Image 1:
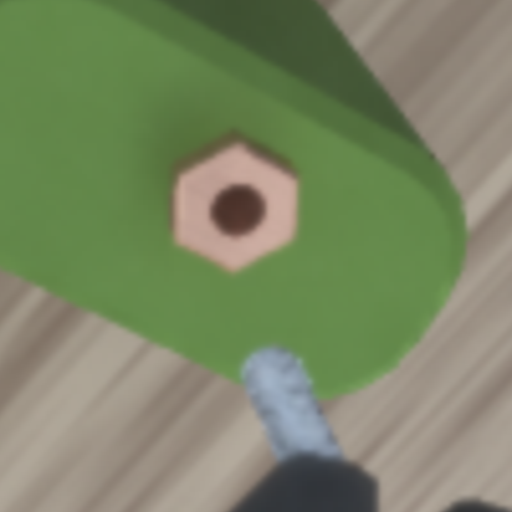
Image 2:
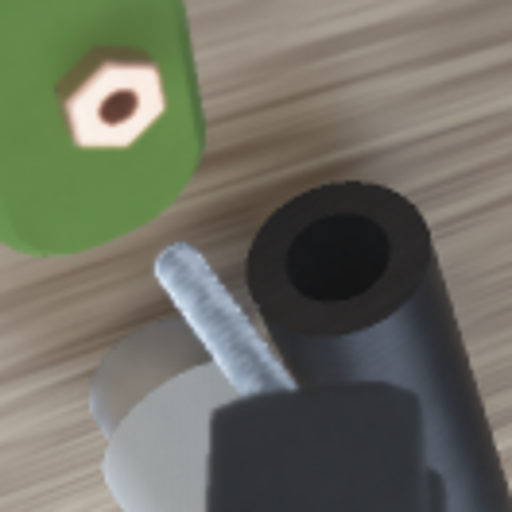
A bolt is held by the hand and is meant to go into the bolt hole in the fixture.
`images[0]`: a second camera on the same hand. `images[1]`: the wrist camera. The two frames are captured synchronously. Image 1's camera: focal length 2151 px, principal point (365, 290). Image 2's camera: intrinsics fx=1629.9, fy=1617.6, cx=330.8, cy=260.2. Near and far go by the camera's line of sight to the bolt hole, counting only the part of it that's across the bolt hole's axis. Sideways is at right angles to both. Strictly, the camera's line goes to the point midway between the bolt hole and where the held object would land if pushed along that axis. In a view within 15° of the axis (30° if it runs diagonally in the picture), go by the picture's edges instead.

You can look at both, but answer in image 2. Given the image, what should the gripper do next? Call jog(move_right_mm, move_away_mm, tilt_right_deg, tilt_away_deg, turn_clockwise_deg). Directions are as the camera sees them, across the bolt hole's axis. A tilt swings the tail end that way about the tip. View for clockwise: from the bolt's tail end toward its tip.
jog(3.9, 0.5, 0, 0, 0)
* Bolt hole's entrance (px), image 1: (238, 210)
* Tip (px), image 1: (270, 371)
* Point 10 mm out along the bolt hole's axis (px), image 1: (266, 266)
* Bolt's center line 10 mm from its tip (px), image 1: (304, 443)
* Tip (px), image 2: (174, 258)
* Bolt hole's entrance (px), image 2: (118, 107)
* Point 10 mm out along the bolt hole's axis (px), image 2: (167, 172)
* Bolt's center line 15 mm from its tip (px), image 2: (260, 379)
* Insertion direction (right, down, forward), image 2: [-0.50, -0.63, 0.59]
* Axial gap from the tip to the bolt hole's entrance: 18.7 mm
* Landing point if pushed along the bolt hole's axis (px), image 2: (81, 128)
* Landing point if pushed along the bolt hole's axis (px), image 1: (217, 256)
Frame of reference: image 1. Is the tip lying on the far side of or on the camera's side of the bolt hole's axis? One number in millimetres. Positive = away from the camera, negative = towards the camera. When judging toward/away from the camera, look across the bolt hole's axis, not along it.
2.7
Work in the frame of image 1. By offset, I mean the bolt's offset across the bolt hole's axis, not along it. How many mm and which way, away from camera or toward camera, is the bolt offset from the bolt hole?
2.7 mm away from the camera.
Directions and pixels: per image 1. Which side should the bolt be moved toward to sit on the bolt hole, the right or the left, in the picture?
right
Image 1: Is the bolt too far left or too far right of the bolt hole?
left
